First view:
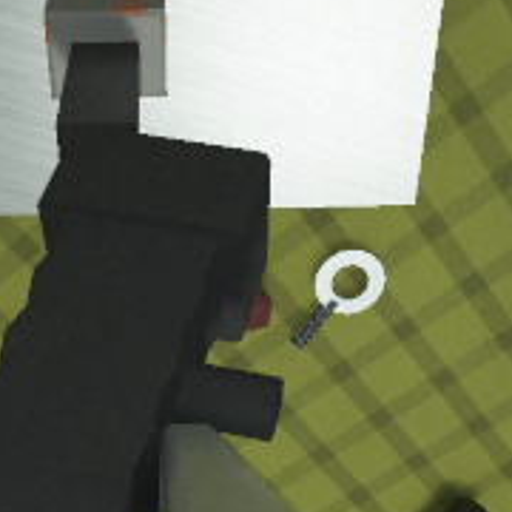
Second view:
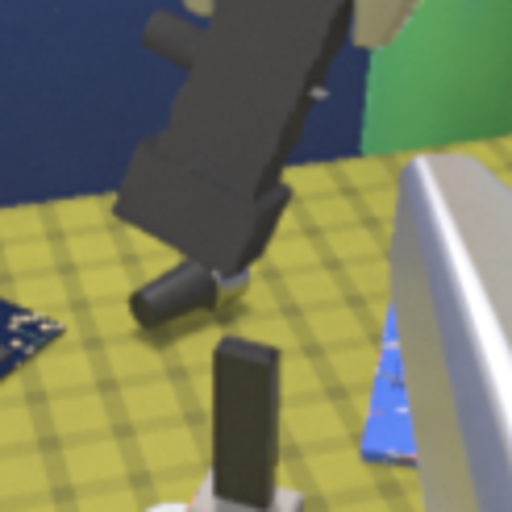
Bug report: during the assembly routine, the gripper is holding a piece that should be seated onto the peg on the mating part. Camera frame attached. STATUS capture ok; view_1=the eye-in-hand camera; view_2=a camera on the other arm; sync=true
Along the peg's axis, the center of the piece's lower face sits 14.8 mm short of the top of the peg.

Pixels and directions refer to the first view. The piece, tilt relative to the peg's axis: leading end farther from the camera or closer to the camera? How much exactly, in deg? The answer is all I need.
19° closer
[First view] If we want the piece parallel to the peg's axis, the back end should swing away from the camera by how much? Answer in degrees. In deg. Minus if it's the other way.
-19
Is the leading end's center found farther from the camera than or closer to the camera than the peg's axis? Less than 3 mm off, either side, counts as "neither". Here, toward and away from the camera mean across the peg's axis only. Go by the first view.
neither
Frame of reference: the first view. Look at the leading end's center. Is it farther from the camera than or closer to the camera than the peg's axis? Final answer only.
closer
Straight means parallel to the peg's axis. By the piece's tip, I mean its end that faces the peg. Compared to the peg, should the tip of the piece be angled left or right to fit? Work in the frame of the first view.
Left.
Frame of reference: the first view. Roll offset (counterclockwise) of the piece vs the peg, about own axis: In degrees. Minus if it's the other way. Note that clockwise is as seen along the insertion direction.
-1
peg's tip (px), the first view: [96, 144]
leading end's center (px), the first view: [174, 197]
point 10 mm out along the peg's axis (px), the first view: [92, 187]
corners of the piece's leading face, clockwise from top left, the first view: [73, 120], [272, 150], [267, 267], [91, 237]
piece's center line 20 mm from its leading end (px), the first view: [103, 374]
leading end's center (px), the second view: [188, 235]
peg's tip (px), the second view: [247, 345]
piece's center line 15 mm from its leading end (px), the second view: [237, 122]
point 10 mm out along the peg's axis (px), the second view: [248, 277]
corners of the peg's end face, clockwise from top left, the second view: [227, 334], [274, 346], [268, 355], [220, 343]
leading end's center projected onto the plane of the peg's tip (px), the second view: [189, 335]
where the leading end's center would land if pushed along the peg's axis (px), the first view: [173, 132]
